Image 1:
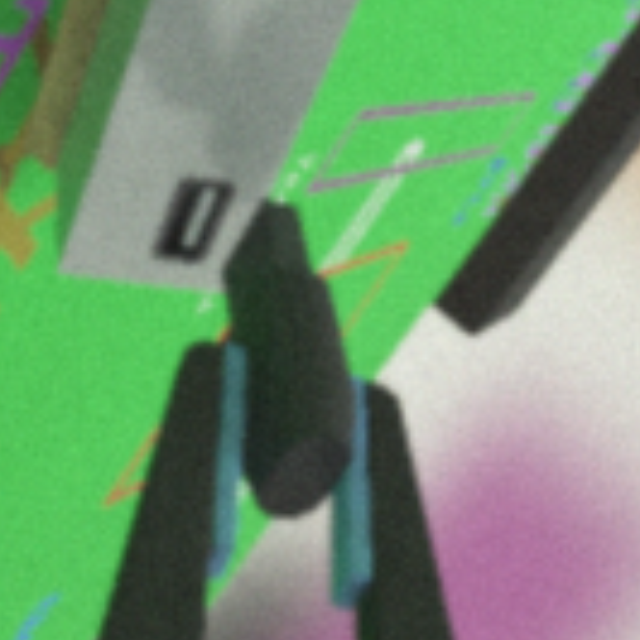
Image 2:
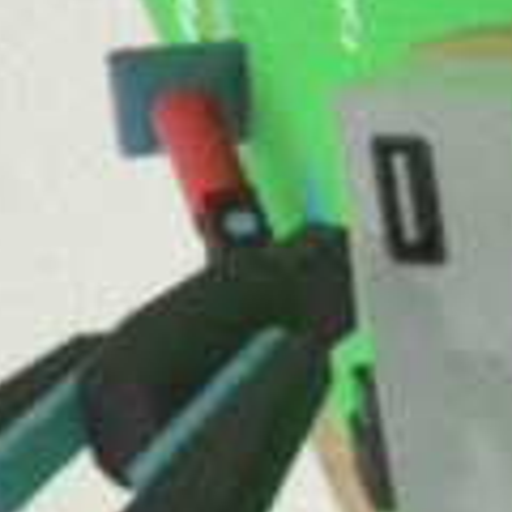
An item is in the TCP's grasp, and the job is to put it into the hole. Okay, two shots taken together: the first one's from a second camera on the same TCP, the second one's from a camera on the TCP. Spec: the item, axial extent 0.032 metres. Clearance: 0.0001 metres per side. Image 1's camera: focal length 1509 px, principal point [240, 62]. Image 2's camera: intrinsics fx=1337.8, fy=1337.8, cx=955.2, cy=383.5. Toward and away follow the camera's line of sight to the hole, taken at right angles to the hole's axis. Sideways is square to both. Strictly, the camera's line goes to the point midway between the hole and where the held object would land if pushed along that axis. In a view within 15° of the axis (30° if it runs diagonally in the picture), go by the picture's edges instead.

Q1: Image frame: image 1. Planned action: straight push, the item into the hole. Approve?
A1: Not yet. Swing the item's back end 4° to the far side, pivoting on its tip. Roll it 7° counterclockwise, as seen from its back end. Shift the item 7.2 mm left and 3.8 mm to the far side. Then guide it straight in.

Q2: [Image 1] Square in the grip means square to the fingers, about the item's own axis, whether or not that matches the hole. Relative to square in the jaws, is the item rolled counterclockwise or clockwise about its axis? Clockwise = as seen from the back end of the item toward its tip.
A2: Clockwise

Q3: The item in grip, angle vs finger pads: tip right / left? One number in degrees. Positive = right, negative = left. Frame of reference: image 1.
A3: -10
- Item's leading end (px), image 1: [258, 237]
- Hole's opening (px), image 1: [192, 221]
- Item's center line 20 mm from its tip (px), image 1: [285, 377]
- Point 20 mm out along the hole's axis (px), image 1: [207, 361]
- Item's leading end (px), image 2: [335, 274]
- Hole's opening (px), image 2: [409, 201]
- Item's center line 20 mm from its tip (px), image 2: [214, 362]
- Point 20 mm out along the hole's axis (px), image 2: [298, 263]
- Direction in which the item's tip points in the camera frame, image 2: [0.15, -0.47, 0.87]
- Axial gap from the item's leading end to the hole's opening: 7.0 mm
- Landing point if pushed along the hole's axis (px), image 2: [371, 252]
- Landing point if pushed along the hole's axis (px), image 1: [252, 191]
